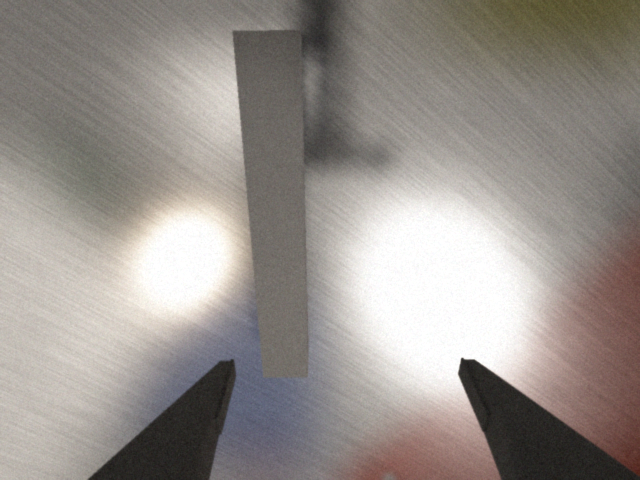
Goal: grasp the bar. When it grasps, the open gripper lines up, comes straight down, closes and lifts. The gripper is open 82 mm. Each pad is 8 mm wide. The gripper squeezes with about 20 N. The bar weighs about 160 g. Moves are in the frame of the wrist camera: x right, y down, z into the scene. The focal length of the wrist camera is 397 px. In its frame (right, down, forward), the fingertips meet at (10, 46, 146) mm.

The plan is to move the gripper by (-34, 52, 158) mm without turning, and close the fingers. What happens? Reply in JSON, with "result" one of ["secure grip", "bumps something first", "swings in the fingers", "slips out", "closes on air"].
{"result": "closes on air"}

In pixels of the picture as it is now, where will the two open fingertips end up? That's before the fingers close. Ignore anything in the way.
(234, 368) and (341, 367)

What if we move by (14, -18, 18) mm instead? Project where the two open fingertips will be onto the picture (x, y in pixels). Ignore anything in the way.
(279, 310) and (478, 308)

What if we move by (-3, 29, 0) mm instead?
(228, 446) and (451, 444)

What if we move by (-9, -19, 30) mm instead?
(229, 303) and (414, 301)

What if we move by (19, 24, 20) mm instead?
(291, 410) and (488, 408)
